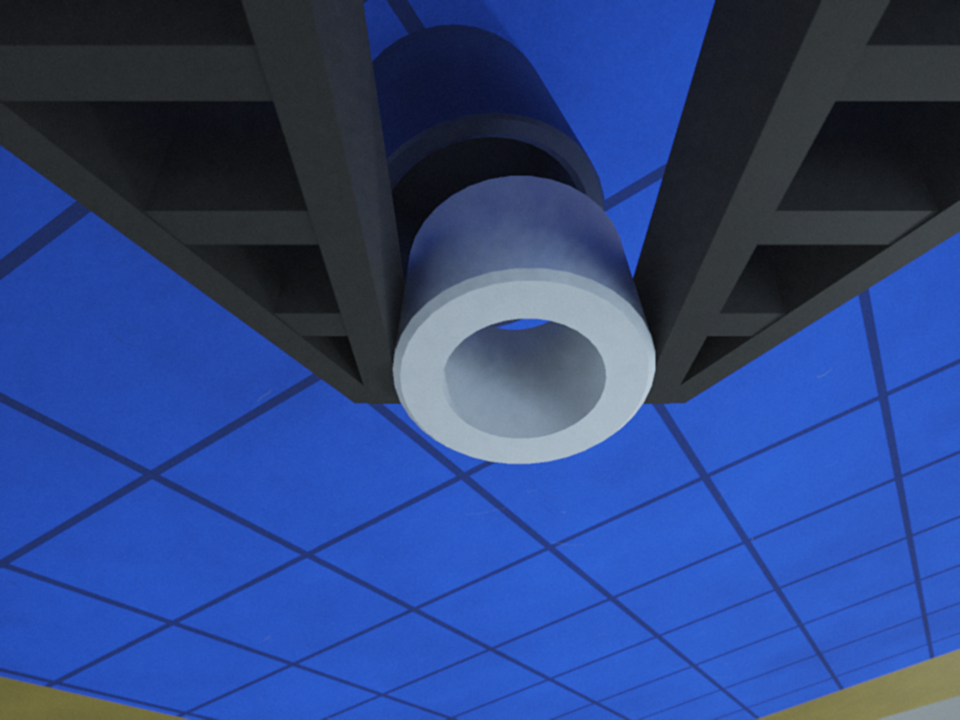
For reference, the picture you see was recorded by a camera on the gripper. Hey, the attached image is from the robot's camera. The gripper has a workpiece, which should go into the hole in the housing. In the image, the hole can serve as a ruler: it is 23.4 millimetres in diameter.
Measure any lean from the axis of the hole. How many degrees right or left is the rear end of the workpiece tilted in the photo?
9° left.

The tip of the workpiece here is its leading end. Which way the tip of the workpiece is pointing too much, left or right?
It points too much to the right.

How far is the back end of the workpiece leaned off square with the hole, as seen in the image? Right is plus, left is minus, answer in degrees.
-9°

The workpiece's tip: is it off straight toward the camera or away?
Away, by 6°.

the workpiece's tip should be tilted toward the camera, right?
yes

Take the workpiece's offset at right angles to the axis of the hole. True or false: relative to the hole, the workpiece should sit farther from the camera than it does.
False

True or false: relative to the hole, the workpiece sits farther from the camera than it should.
True

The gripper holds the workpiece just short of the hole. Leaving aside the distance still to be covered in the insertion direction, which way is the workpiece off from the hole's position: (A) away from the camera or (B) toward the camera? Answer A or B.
A

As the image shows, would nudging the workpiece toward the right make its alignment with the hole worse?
Yes
